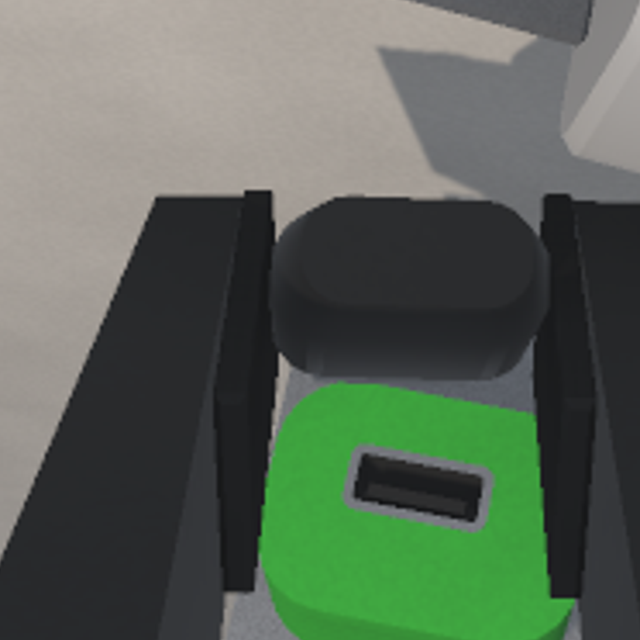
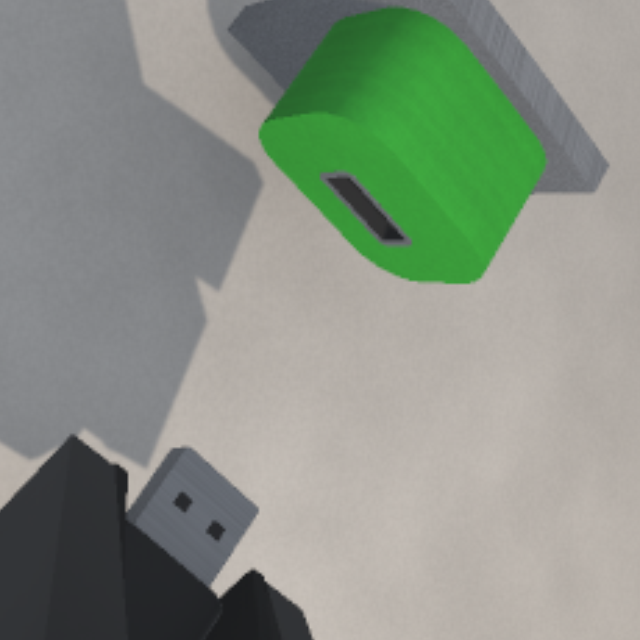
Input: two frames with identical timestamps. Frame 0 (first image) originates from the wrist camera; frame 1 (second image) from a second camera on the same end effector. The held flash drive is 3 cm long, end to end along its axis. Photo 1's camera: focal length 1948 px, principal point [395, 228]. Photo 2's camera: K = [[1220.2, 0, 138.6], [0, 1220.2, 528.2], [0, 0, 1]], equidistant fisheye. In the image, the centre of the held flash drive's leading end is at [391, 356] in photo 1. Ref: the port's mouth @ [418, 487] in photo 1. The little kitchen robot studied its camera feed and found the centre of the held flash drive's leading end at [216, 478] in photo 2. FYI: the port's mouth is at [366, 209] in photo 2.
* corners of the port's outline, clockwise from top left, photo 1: [361, 452], [485, 476], [476, 523], [351, 498]
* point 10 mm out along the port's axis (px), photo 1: [418, 456]
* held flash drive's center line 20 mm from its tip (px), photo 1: [407, 292]
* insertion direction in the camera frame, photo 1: [0.01, 0.41, 0.91]
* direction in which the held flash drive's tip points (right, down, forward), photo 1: [-0.06, 0.28, 0.96]
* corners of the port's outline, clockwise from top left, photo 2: [325, 178], [349, 176], [407, 240], [382, 241]
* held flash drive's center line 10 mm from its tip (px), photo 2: [170, 546]
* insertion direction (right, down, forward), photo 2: [0.54, -0.83, 0.14]
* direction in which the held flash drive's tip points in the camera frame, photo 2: [0.54, -0.79, 0.28]
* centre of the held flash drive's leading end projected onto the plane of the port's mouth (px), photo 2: [383, 218]
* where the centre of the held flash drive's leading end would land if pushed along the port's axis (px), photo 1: [397, 501]
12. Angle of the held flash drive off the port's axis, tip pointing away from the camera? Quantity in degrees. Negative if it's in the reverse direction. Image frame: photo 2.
+9
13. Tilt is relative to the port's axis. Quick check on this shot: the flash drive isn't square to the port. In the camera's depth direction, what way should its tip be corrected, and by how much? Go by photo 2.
Toward the camera, 9°
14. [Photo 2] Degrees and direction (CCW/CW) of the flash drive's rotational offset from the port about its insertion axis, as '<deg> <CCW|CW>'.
11 CCW
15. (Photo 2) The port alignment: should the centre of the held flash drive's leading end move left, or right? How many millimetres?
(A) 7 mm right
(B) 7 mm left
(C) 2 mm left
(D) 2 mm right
C
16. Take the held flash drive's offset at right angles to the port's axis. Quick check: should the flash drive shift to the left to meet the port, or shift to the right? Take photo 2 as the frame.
It should shift to the left.
